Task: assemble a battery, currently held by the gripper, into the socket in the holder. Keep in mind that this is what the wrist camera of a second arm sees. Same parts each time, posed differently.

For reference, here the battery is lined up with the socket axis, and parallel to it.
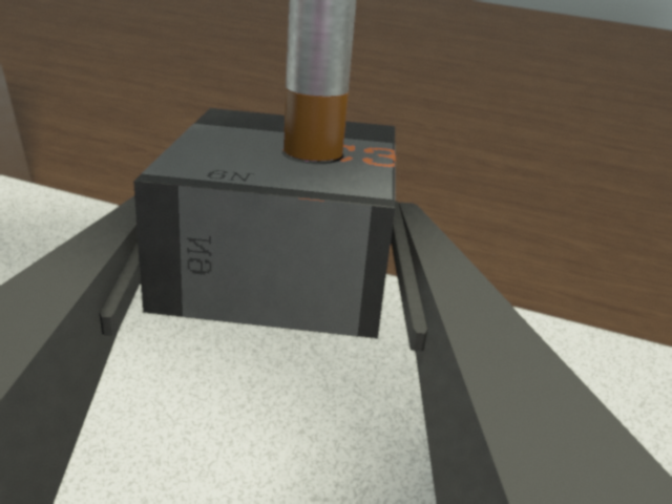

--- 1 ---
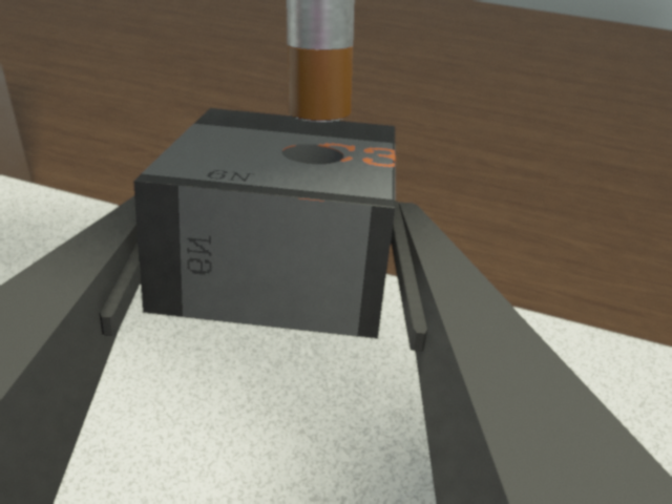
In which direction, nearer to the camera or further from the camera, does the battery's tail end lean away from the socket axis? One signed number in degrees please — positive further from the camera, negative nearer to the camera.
1
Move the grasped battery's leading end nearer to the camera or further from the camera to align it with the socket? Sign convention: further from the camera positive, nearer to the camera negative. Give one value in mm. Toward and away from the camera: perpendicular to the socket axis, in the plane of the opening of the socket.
2
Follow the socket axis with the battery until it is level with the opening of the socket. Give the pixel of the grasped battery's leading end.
(316, 158)
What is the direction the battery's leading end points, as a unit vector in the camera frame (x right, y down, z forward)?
[-0.02, 0.90, 0.44]

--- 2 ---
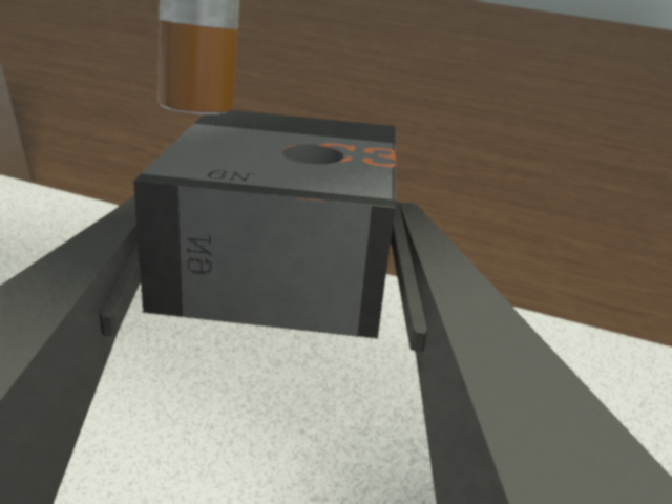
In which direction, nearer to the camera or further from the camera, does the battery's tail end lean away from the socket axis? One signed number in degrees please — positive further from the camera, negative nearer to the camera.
5
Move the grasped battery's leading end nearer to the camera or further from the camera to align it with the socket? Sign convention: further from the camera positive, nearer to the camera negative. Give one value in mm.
17
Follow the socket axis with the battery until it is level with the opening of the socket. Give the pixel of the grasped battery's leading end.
(197, 183)
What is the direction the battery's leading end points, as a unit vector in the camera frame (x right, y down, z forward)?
[-0.12, 0.93, 0.35]

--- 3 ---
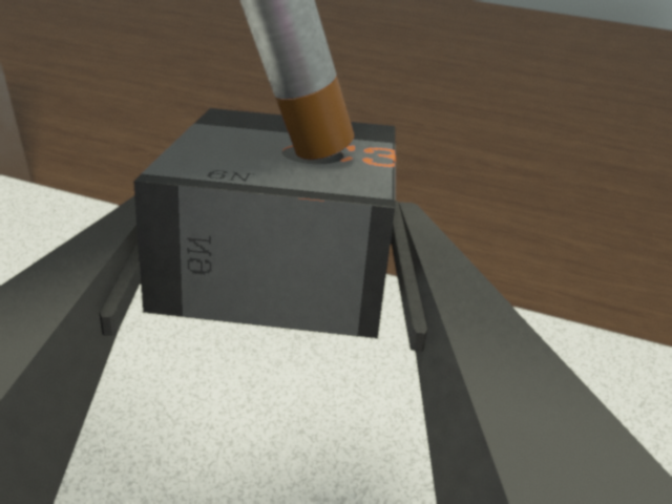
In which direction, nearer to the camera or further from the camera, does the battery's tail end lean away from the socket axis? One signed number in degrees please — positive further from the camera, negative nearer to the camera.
-9
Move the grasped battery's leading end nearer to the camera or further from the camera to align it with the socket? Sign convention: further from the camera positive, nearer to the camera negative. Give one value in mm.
3
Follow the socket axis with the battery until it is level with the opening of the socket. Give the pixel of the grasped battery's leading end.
(324, 159)
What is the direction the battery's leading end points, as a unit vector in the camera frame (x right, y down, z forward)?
[0.28, 0.78, 0.55]

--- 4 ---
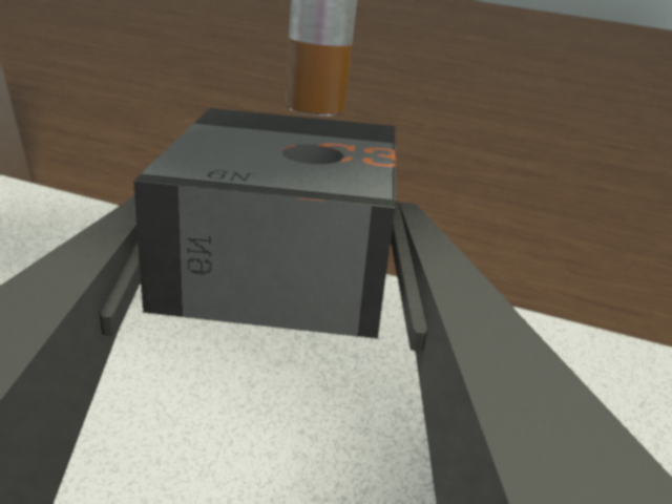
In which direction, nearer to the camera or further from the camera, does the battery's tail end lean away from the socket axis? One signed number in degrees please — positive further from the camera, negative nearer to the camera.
1
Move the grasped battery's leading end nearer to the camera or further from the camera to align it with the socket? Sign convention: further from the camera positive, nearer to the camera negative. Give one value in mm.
-1
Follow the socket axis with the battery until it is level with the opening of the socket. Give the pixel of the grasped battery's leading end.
(311, 151)
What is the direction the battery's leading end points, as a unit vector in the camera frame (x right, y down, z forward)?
[-0.11, 0.89, 0.44]

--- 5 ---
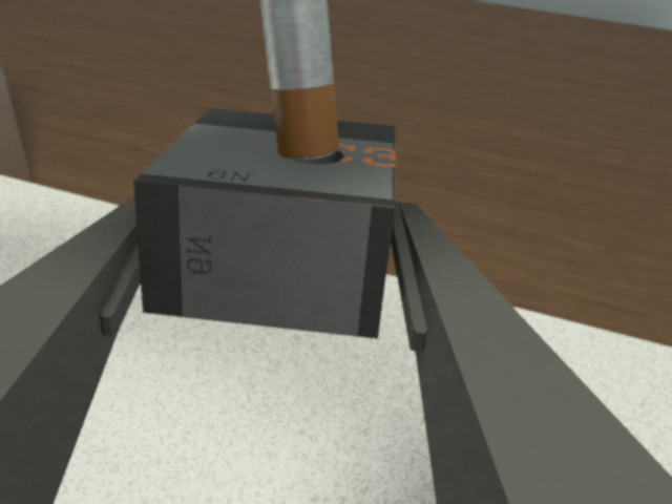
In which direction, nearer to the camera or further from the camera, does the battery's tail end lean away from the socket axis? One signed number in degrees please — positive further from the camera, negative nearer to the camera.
7
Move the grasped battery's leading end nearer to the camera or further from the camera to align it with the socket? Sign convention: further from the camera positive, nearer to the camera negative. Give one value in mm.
3
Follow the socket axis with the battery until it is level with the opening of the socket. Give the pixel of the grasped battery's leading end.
(308, 159)
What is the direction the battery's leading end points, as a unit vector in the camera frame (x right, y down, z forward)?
[0.09, 0.93, 0.35]

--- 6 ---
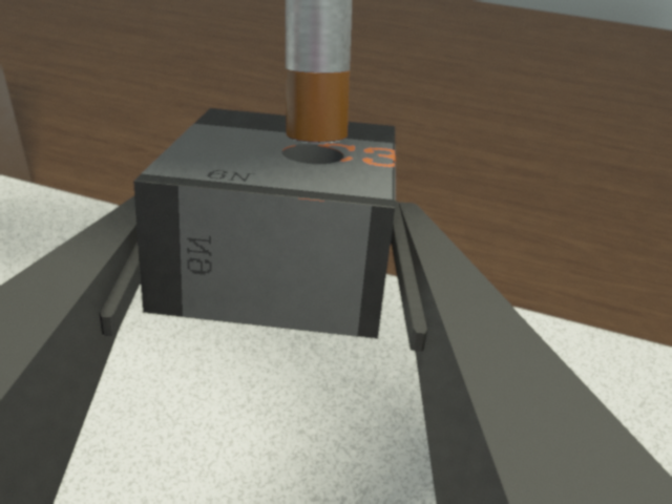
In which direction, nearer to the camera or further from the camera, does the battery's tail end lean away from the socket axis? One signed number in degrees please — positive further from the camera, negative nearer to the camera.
5
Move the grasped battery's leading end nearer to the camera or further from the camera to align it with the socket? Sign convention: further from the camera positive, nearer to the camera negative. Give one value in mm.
2
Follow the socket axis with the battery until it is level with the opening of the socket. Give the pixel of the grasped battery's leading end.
(315, 157)
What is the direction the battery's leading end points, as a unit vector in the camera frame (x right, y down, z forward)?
[-0.03, 0.93, 0.38]

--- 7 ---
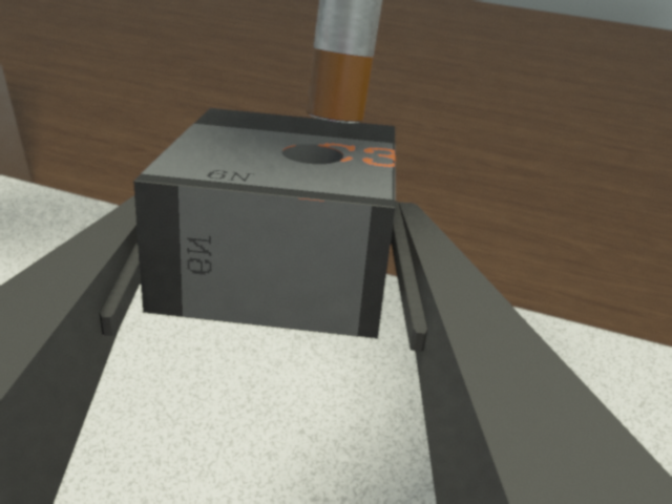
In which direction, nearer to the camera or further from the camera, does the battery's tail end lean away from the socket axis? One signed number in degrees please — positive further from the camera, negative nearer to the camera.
6
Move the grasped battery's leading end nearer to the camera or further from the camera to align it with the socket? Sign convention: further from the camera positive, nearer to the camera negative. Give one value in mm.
-5
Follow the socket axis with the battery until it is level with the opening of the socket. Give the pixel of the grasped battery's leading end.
(331, 146)
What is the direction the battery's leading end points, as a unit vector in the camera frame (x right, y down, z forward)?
[-0.14, 0.93, 0.35]
